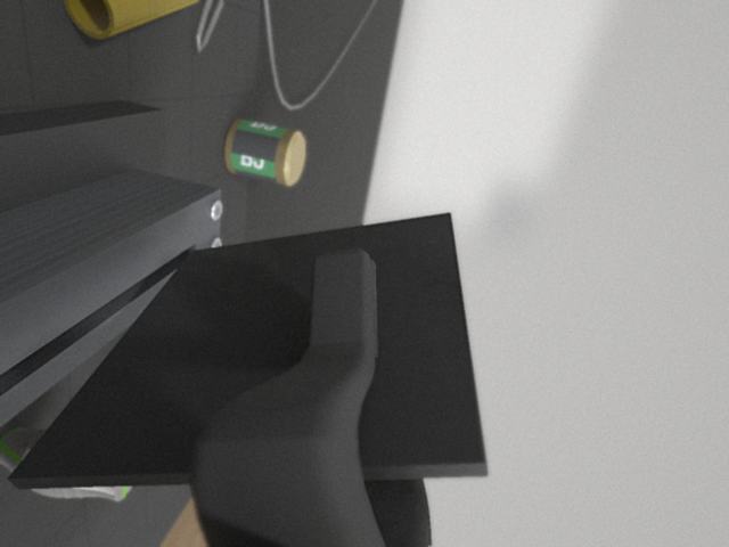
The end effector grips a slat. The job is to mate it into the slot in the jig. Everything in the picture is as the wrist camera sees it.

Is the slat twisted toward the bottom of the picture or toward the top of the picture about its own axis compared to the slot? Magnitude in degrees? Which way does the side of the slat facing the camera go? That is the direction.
down, 9°
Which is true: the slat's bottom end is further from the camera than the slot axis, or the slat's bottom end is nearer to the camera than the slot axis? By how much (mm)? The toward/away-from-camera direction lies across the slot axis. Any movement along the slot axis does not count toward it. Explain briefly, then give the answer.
Leading end at (128, 336), slot at (118, 303)
Gap along the axis ≈ 10.5 mm
Pushed straight in, it lands at (86, 324)
Its miss has a component of 21.9 px nearer to the camera
Scale that way ≈ 2.7 px/mm
Offset = 21.9 / 2.7 = 8.1 mm
Answer: nearer, 8.1 mm
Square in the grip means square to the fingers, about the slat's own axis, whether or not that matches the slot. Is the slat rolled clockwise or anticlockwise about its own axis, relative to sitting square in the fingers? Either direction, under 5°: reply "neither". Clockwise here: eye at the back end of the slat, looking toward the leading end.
clockwise
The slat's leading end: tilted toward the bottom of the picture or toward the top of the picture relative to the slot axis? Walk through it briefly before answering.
Leading end at (128, 336)
50 mm back along its center line: (349, 312)
If it were straight, that would be at (348, 398)
The difference has a component of 81.0 px toward the top of the picture
At about 5.07 px/mm, that's 81.0 / 5.07 = 16.0 mm
Its back end leans asin(16.0 / 50) = 19° that way, so its leading end points toward the bottom of the picture
Answer: down
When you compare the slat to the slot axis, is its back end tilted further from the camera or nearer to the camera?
nearer
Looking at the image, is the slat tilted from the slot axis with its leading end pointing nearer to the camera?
no
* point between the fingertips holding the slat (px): (357, 280)
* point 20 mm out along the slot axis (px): (194, 323)
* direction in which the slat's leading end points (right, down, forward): [-0.97, 0.12, 0.21]
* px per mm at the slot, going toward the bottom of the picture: 4.2
